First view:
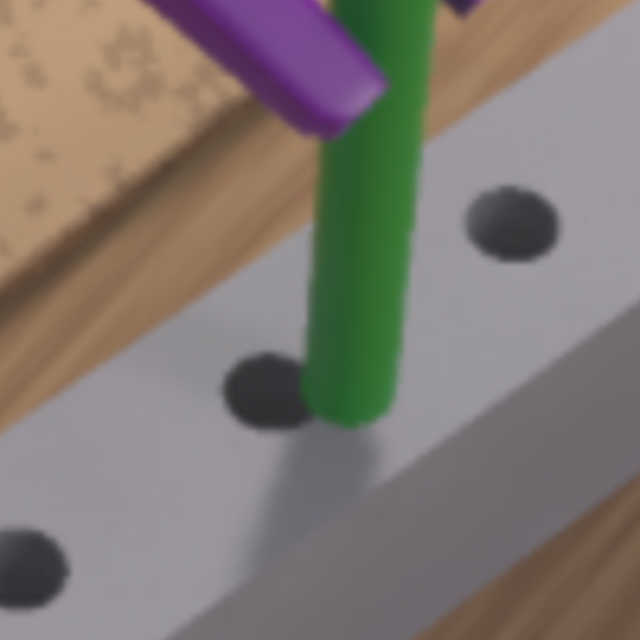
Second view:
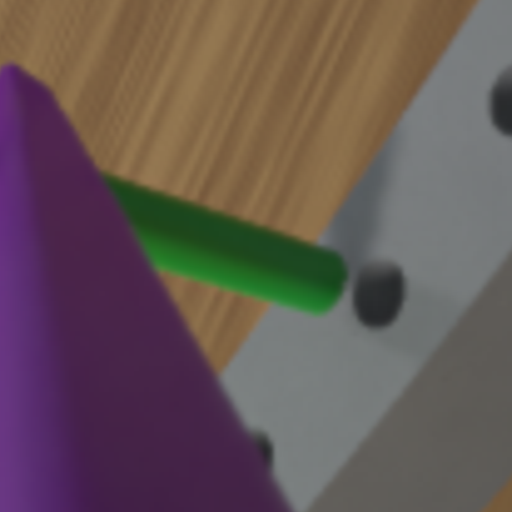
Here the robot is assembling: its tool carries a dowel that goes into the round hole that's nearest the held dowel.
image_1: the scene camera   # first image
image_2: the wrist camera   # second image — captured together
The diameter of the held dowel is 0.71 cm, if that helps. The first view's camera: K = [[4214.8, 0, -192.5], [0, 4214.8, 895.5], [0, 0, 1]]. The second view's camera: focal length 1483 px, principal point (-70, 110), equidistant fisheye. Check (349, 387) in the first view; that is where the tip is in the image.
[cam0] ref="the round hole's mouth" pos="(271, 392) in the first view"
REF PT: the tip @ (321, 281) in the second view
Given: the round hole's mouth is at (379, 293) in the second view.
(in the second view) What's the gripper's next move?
Swing the dowel's back end 4.6° toward the bottom of the picture and 2.4° further from the camera, pivoting on its tip. Shift the dowel 6 mm nearer to the camera. Then guide it straight in.
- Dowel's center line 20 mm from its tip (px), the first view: (362, 233)
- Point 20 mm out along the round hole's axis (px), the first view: (296, 225)
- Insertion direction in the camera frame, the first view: [0.01, 0.49, 0.87]
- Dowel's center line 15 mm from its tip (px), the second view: (221, 250)
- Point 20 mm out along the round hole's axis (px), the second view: (236, 266)
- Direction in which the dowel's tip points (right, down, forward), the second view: [0.82, 0.28, 0.50]
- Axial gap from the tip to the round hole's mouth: 3 mm
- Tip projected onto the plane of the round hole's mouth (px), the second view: (341, 285)
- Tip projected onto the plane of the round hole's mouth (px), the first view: (345, 410)
